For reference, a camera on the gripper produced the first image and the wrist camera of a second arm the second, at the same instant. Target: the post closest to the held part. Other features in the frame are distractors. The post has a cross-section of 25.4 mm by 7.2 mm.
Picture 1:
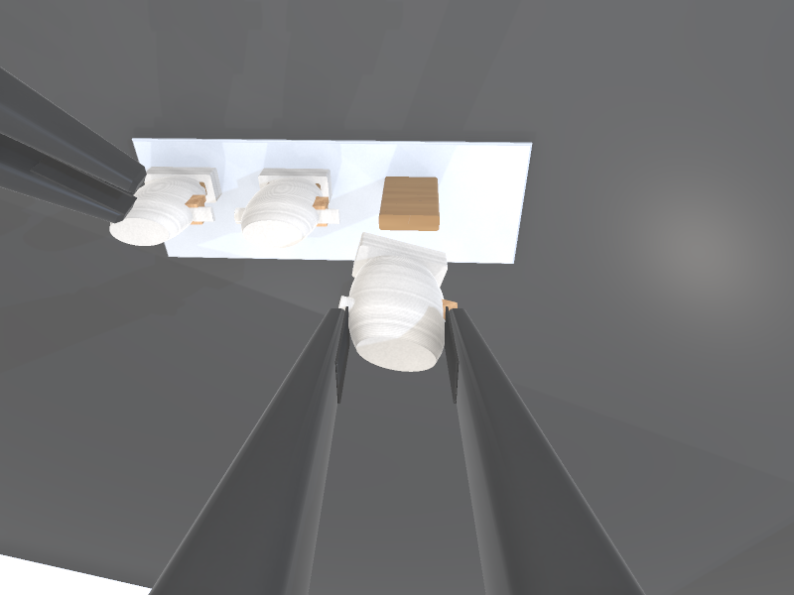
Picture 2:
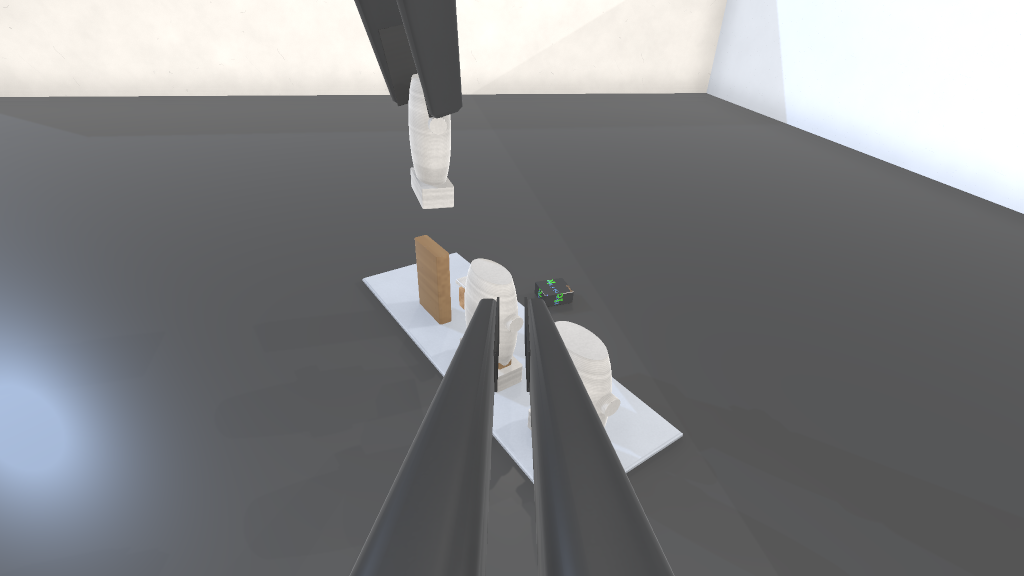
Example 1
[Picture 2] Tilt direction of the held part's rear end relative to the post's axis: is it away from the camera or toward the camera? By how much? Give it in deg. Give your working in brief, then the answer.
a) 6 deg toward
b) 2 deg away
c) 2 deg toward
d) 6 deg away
If it were straight, the held part would be seen about 69° from end-on
It's seen about 71° from end-on
Its rear end leans 71 - 69 = 2° away from the camera, so its leading end points toward the camera
Answer: b
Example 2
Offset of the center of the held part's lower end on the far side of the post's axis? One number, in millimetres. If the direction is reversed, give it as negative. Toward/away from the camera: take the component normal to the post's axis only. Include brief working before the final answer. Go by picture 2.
Picture 2: leading end at (431, 196), post at (431, 245)
Picture 1: leading end at (399, 257), post at (409, 223)
Let g be the gap along the axis, d the offset away from picture 2's camera, and s the offset to the right in picture 2
s ≈ 1.5 mm
In picture 2 it looks 23.1 mm out along the axis: 0.89 g + 0.45 d = 23.1
In picture 1 it looks -2.8 mm across the axis (right is positive): 0.91 d - 0.4 s = -2.8
Solving: g = 27.2 mm, d = -2.4 mm
Answer: -2.4
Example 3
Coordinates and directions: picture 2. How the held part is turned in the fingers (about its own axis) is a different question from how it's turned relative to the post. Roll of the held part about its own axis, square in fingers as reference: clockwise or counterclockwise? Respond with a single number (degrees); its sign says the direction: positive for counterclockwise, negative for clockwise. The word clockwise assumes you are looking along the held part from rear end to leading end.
-16
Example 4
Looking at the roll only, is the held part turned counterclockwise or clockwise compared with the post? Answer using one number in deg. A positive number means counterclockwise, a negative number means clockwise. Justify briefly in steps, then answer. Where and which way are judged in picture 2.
Across its leading end, its midline runs from (416, 197) to (446, 195)
Matched to the post, that would run from (417, 198) to (445, 193)
So it's rolled about 16° clockwise
Answer: -16
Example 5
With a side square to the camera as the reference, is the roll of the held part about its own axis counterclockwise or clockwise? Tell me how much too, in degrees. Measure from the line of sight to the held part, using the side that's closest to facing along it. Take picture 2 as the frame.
counterclockwise, 10 deg
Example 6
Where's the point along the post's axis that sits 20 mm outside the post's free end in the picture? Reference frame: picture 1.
(407, 247)
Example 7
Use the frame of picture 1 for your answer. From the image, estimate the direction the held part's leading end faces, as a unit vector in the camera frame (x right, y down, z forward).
[0.02, -0.62, 0.79]
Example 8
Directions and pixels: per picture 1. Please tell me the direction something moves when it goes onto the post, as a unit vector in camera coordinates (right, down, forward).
[0.04, -0.59, 0.81]
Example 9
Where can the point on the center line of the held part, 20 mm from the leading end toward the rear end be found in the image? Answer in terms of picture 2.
(430, 153)
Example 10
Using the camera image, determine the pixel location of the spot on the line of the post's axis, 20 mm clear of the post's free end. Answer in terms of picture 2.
(429, 208)
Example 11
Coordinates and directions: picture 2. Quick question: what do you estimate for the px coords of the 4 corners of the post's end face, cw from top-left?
(413, 237), (426, 234), (450, 253), (436, 257)
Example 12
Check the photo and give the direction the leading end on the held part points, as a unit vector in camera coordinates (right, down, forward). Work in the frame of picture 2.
[-0.05, 0.87, 0.49]
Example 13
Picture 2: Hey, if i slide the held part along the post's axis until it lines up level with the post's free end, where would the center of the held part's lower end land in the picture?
(434, 247)
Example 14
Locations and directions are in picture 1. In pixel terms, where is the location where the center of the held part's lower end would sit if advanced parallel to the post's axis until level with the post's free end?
(402, 223)
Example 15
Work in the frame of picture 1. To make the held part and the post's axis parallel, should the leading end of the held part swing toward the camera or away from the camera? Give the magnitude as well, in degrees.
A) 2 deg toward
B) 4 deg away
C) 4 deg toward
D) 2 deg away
D
